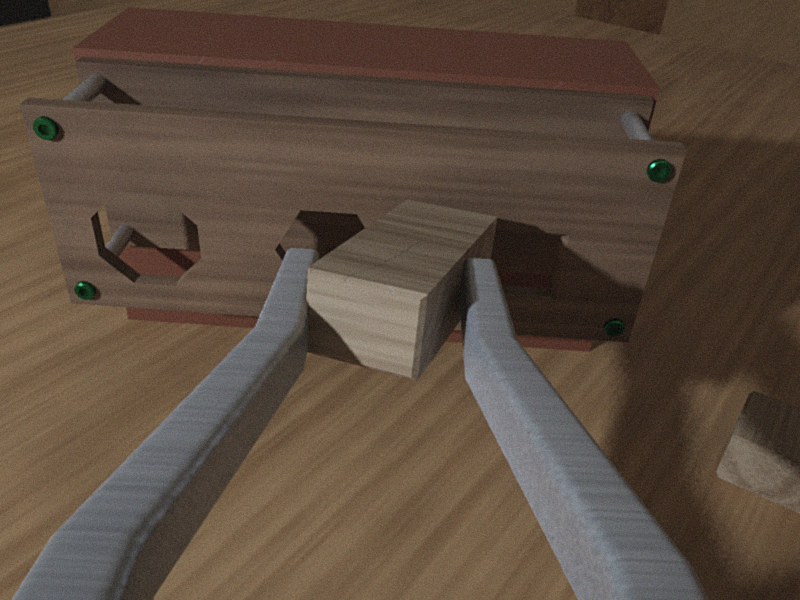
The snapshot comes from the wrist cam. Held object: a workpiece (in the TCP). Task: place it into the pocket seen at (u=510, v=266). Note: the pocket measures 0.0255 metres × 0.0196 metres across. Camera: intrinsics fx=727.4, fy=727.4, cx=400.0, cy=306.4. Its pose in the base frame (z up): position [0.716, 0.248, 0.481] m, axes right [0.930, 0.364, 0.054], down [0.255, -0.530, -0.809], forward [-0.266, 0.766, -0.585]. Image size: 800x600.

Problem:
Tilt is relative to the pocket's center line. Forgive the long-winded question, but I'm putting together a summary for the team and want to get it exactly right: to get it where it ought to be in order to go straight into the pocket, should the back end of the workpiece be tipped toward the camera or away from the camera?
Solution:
Away
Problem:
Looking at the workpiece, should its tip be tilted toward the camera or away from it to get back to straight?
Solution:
toward
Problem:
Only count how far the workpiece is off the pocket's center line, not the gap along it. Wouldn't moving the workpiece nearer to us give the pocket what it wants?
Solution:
No
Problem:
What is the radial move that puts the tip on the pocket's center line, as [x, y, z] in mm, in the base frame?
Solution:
[17.3, 5.9, -11.4]
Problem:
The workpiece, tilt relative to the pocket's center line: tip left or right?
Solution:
right
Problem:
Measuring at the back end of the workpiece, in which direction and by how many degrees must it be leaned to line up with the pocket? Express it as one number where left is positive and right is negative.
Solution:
-15°
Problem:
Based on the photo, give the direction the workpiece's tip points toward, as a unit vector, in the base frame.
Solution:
[-0.01, 0.98, -0.21]
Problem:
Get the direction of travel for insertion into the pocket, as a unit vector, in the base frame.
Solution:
[-0.32, 0.95, 0.00]
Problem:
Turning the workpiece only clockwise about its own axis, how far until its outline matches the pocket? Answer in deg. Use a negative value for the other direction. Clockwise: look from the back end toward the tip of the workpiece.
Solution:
0
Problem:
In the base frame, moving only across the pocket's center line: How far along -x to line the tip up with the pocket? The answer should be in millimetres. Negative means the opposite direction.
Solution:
-17.3
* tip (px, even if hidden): (448, 240)
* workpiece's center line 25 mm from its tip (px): (417, 270)
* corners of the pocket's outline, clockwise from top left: (468, 231), (563, 238), (550, 298), (460, 292)
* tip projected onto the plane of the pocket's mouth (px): (447, 225)
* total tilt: 22 deg
